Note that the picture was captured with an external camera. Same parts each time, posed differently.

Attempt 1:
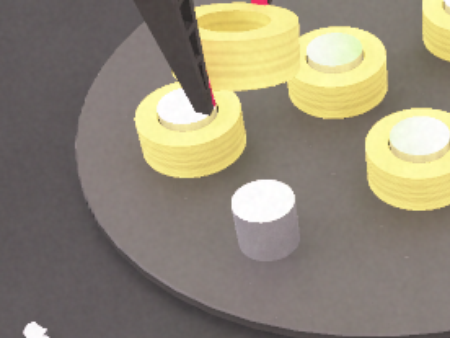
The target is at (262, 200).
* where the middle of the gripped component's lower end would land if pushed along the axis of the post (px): (258, 196)
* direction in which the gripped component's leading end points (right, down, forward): [-0.01, 0.83, 0.55]

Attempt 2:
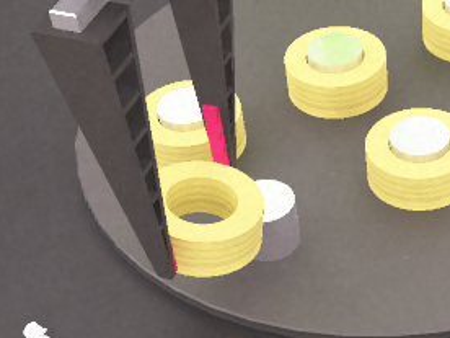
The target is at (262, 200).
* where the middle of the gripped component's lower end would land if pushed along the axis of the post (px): (203, 243)
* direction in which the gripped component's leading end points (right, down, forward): [-0.14, 0.65, 0.75]

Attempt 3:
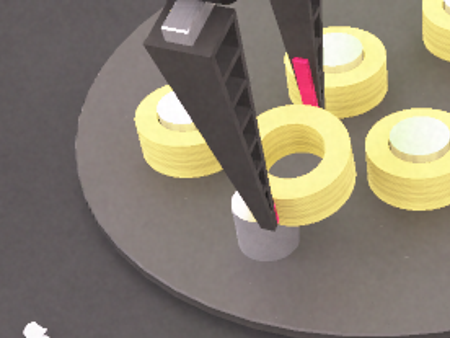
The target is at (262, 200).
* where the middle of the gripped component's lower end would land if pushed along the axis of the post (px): (299, 188)
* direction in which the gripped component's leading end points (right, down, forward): [0.09, 0.46, 0.88]

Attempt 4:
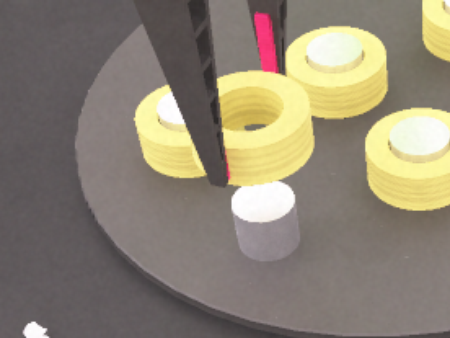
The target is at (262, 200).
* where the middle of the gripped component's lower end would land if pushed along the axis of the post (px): (262, 200)
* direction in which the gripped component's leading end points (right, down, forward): [0.04, 0.63, 0.77]

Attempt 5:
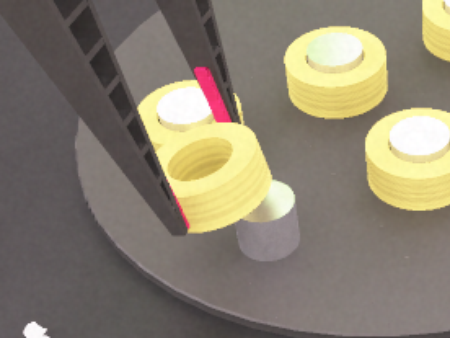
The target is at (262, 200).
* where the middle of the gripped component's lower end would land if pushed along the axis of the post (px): (218, 205)
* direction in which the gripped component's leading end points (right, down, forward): [0.25, 0.66, 0.71]
